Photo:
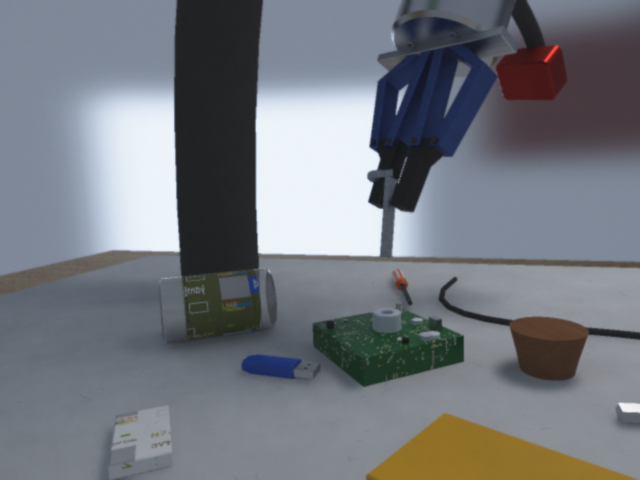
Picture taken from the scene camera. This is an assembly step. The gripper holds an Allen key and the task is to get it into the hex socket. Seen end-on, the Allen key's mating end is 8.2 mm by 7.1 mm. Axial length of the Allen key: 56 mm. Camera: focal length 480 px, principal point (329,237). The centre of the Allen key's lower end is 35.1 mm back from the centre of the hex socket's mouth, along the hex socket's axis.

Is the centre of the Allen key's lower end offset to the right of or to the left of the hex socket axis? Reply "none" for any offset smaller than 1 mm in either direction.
none
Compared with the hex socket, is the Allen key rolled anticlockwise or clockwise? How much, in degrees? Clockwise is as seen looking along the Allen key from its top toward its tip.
Hard to tell from this view: somewhere between 14° clockwise and 22° anticlockwise. A closer look or another angle would help.
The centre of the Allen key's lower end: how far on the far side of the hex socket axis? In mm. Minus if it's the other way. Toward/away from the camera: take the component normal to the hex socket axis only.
1
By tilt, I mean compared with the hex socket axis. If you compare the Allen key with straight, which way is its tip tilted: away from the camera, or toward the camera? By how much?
Toward the camera, 11 degrees
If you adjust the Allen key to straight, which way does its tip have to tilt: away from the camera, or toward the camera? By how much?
Away from the camera, 11 degrees
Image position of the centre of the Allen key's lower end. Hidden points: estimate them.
(385,257)
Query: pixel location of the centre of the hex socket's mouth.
(386,311)
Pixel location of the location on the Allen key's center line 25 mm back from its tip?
(388,217)
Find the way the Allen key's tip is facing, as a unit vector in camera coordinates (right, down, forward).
[-0.07, 1.00, -0.03]
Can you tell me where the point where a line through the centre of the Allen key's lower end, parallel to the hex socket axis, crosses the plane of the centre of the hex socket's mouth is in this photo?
(387,311)
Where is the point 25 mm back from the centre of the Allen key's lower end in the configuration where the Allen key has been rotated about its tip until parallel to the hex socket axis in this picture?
(384,217)
